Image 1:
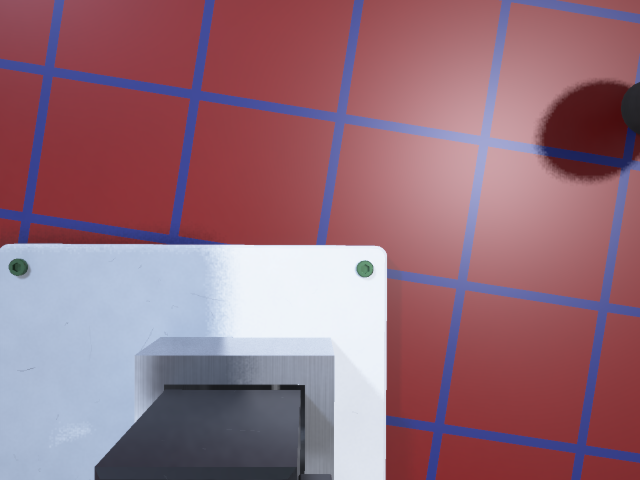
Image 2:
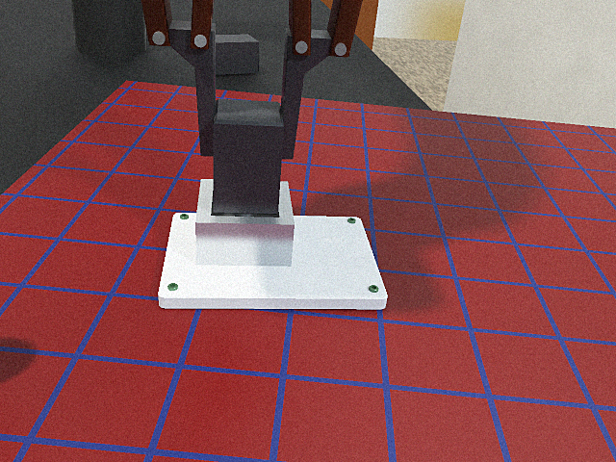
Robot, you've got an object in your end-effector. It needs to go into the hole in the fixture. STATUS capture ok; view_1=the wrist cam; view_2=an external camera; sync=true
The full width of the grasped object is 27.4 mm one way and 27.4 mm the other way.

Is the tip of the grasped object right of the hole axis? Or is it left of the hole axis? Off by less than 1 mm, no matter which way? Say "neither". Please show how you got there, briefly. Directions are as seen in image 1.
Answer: Tip at (233, 454), hole at (234, 454)
Gap along the axis ≈ 0.2 mm
Pushed straight in, it lands at (233, 454)
Its miss has a component of 0.9 px left
Scale that way ≈ 4.86 px/mm
Offset = 0.9 / 4.86 = 0.2 mm
Final answer: neither

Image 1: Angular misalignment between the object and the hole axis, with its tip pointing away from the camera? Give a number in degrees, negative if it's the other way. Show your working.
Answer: Tip at (233, 454)
10 mm back along its center line: (226, 474)
If it were straight, that would be at (226, 474)
The difference has a component of 0.0 px toward the camera
At about 5.3 px/mm, that's 0.0 / 5.3 = 0.0 mm
Its rear end leans asin(0.0 / 10) = 0° that way
Final answer: 0

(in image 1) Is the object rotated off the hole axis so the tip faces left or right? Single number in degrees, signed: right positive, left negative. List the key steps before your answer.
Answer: Tip at (233, 454)
10 mm back along its center line: (226, 474)
If it were straight, that would be at (226, 474)
The difference has a component of 0.1 px right
At about 5.31 px/mm, that's 0.1 / 5.31 = 0.0 mm
Its rear end leans asin(0.0 / 10) = 0° that way
Final answer: 0

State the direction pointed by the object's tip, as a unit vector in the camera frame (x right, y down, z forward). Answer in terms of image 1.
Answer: [-0.02, -0.01, 1.00]

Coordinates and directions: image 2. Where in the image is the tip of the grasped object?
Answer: (245, 200)

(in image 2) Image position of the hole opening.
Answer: (245, 200)

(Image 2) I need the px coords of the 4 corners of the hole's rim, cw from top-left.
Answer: (213, 184), (276, 186), (279, 217), (210, 215)

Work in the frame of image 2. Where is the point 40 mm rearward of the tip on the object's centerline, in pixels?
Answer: (248, 114)

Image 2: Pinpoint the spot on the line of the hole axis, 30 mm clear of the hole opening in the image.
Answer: (247, 137)

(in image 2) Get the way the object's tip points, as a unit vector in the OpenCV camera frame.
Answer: [-0.08, 0.86, 0.50]

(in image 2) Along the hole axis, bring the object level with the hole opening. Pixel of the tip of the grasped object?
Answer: (245, 200)
